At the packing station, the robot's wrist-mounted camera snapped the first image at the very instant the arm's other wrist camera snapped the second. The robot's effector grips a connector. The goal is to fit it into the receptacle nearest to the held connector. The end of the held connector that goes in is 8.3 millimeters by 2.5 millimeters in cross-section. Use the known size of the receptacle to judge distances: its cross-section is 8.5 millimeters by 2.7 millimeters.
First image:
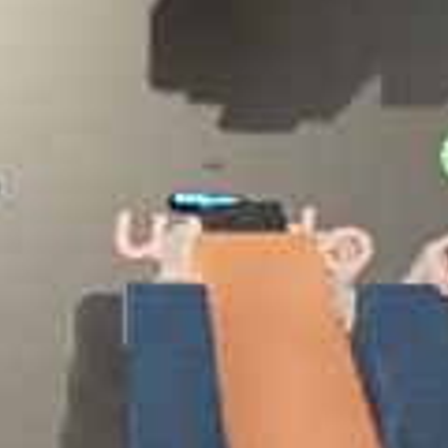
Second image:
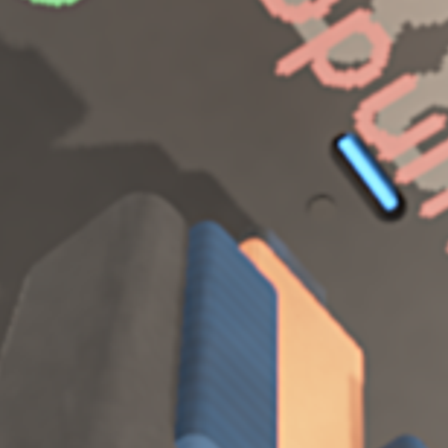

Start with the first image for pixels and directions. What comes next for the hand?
Swing the connector's rear end 2 degrees to the left, pivoting on its tip. Turn it 4 degrees clockwise, as seen from its rear end. Move the connector 3.3 mm to the left and 5.9 mm further from the camera. Then slide it straight in.
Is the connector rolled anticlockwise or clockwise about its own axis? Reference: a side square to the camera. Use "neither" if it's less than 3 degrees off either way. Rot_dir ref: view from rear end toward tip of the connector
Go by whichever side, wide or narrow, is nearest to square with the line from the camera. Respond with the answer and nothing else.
clockwise
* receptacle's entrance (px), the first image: (207, 204)
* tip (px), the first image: (241, 210)
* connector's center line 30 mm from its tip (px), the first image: (294, 443)
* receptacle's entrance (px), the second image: (368, 178)
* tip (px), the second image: (283, 266)
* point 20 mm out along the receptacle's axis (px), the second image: (381, 312)
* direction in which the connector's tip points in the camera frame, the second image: [0.07, -0.51, 0.86]
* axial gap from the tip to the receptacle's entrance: 9.6 mm
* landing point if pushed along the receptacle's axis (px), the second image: (282, 206)
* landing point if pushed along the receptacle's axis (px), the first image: (232, 153)
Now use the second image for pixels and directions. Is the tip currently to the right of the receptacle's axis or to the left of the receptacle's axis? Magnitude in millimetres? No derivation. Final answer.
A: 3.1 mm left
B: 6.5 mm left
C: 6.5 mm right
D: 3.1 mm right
B
